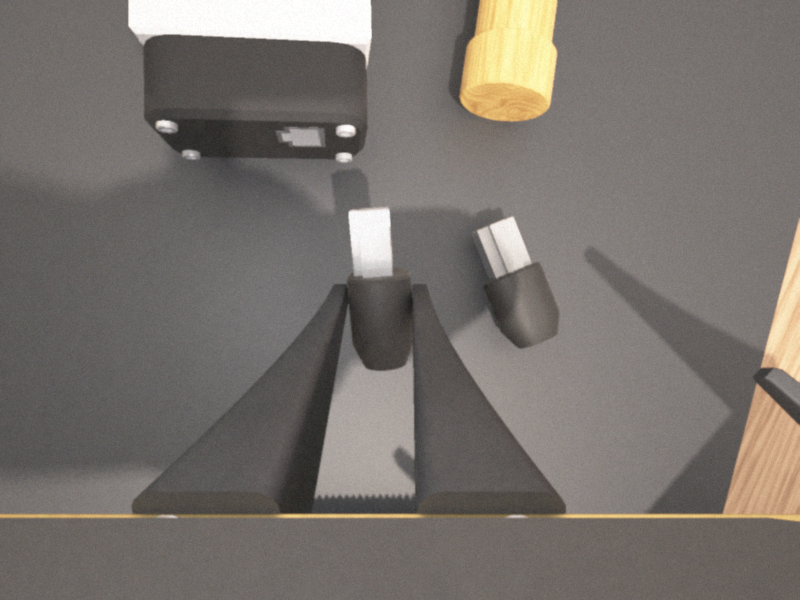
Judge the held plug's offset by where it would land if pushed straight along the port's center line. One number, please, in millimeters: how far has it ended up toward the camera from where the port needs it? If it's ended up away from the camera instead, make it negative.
+12.6 mm
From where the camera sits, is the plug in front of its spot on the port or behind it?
in front
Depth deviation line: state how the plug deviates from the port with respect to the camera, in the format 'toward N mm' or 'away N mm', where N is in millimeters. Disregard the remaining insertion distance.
toward 12.6 mm
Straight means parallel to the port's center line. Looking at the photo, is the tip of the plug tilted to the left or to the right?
To the left.
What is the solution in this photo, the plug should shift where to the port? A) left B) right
A
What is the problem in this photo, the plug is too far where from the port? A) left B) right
B
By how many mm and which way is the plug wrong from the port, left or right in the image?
15.7 mm right
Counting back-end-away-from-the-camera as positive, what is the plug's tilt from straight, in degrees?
14 degrees
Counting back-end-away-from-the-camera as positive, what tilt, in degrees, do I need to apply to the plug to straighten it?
-14 degrees
